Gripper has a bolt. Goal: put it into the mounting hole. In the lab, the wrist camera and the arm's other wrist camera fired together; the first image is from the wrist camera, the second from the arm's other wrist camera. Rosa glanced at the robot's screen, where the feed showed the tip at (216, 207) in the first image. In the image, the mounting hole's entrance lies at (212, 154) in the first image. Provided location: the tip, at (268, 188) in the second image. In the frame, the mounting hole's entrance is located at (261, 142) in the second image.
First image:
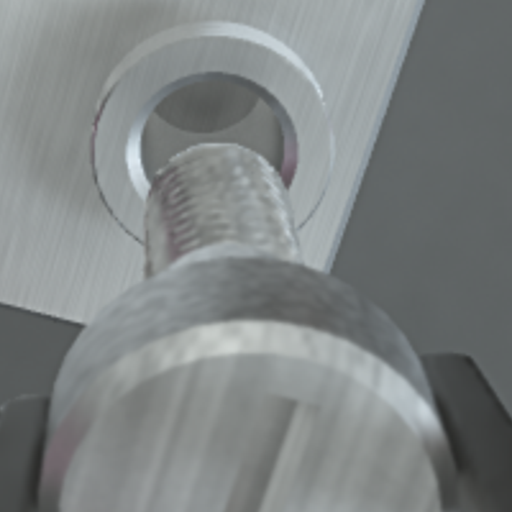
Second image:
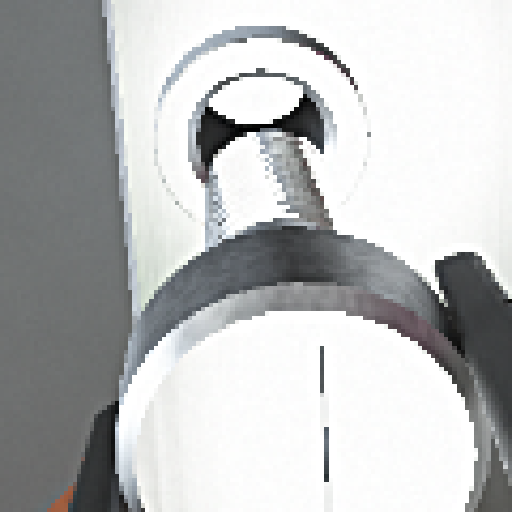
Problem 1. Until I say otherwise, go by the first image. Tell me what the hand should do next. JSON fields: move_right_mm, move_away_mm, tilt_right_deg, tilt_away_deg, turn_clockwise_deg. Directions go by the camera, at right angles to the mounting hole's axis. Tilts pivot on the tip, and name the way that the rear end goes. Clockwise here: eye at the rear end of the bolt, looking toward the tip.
{"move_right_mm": 0.2, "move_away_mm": 0.0, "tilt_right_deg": 0, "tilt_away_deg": 0, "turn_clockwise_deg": 0}

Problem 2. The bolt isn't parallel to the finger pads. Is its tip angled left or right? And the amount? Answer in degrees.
0°
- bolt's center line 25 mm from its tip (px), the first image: (227, 308)
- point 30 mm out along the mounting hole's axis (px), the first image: (224, 254)
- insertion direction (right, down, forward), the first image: [0.03, -0.31, 0.95]
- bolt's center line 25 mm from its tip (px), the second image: (279, 275)
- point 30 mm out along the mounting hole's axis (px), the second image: (272, 231)
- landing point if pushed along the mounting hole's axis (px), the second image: (262, 141)
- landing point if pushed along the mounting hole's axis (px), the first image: (210, 154)
